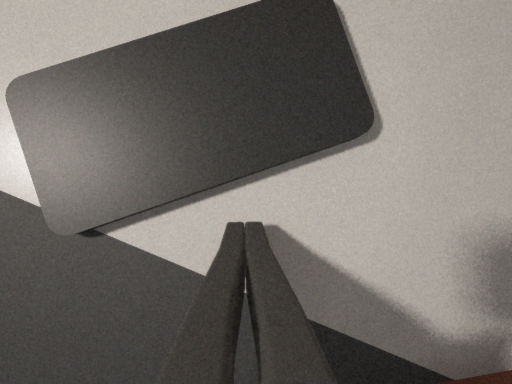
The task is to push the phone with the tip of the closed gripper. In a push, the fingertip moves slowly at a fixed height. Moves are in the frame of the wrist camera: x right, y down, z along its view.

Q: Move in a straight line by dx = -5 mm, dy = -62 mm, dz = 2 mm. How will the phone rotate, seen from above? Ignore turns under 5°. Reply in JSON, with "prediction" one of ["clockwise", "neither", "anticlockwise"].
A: {"prediction": "anticlockwise"}

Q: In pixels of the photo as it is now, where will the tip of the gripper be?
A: (233, 109)

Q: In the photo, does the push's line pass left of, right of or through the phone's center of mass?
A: Right of it
